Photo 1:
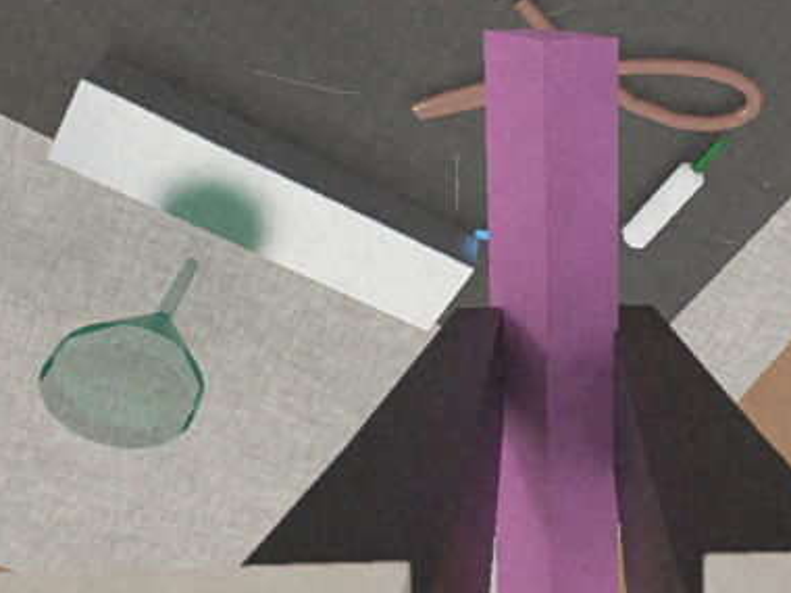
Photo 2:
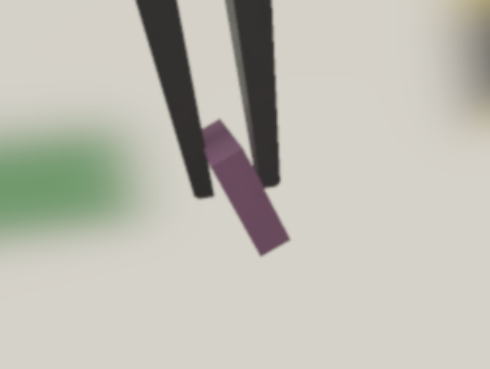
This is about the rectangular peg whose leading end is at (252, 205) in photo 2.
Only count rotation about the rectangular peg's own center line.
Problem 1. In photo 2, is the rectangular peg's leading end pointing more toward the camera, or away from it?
Toward
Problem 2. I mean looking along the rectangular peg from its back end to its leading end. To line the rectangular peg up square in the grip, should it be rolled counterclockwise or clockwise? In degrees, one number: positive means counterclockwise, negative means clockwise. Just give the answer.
+19.6
